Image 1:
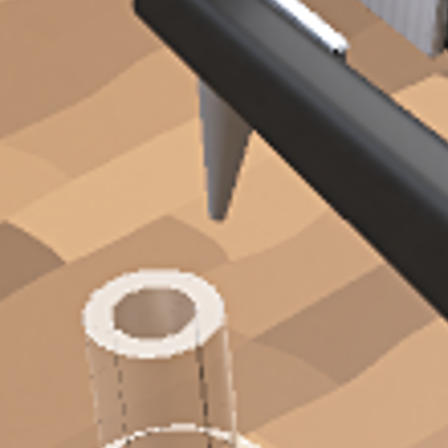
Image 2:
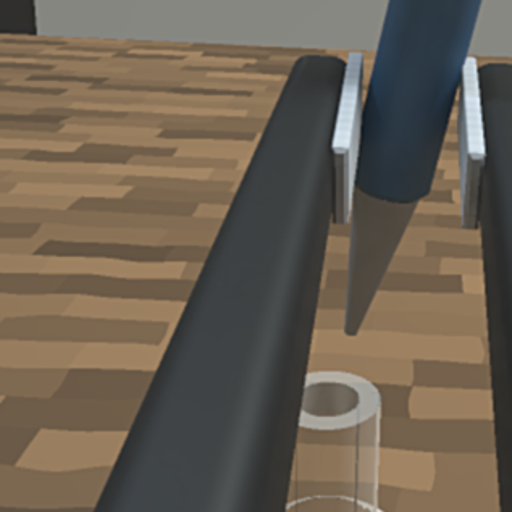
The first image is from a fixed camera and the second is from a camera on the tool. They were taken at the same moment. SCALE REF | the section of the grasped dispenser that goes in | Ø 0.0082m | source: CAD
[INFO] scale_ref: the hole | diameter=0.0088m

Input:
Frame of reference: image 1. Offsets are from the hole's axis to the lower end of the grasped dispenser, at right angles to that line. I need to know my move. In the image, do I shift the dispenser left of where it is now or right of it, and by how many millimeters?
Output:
Left of it, 7.4 mm
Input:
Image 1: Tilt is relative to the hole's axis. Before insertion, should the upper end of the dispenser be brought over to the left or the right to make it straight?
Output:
left
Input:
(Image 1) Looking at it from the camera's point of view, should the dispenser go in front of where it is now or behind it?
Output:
behind
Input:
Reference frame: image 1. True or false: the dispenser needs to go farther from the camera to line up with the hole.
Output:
True
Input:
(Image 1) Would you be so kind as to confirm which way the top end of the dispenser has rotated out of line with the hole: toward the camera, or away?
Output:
Away
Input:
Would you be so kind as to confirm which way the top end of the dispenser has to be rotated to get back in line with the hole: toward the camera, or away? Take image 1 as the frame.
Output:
Toward
